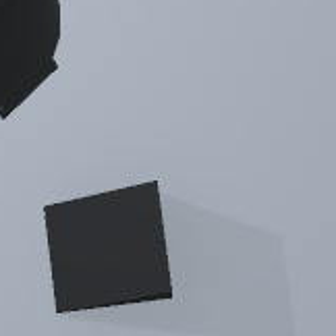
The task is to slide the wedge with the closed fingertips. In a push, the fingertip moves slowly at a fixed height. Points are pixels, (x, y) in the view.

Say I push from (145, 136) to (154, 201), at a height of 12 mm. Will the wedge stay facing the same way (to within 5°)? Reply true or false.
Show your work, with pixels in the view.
In the view, it goes mostly down.
The center of mass is at (122, 247).
The push's line passes right of the center of mass.
Pushing down, right of the center of mass, turns it clockwise.
Answer: false
